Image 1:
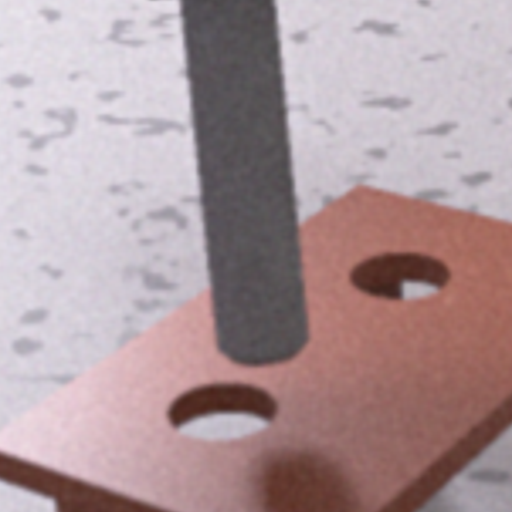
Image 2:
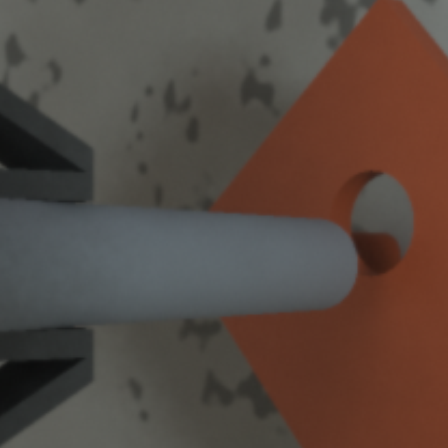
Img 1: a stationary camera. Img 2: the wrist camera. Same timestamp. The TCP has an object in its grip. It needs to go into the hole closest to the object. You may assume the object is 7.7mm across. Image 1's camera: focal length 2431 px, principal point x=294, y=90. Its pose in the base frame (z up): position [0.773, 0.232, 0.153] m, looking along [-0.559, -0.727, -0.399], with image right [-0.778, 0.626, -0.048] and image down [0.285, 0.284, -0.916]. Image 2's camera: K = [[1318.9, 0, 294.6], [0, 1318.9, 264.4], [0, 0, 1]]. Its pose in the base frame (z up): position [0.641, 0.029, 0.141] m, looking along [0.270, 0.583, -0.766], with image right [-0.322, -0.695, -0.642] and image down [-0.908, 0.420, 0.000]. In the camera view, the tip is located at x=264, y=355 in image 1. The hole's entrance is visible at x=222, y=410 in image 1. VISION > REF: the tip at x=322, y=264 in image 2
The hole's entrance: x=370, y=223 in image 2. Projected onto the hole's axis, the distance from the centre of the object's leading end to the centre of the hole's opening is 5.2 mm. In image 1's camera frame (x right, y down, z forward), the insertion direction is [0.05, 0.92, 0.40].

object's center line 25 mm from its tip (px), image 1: x=233, y=57
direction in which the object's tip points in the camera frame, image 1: [0.10, 0.97, 0.21]
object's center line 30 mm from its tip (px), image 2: x=111, y=264
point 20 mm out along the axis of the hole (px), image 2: x=211, y=217
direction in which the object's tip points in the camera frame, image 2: [0.47, 0.00, 0.88]
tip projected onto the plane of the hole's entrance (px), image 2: x=359, y=264
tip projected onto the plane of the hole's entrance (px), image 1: x=267, y=410
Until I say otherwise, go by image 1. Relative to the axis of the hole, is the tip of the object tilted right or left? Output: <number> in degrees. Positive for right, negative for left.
+2
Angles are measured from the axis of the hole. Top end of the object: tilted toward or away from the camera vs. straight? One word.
away
